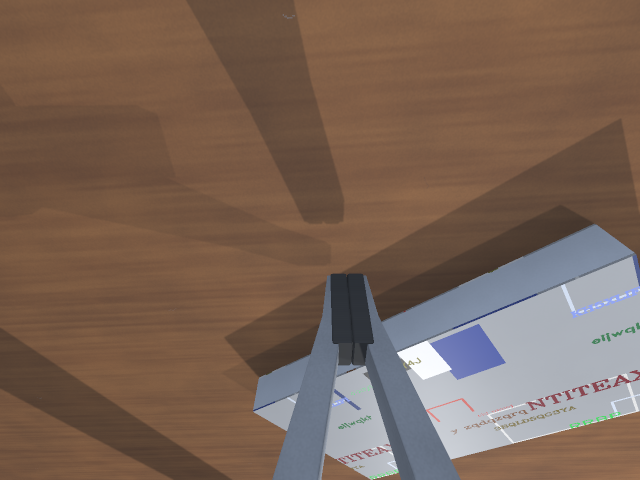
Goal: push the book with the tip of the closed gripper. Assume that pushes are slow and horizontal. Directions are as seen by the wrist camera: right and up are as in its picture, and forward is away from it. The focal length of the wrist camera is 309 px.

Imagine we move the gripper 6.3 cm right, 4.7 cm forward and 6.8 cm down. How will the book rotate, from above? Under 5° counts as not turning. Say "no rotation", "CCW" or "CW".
no rotation

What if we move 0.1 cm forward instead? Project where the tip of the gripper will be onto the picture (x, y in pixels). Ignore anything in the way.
(345, 284)

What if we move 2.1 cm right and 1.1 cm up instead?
(393, 260)
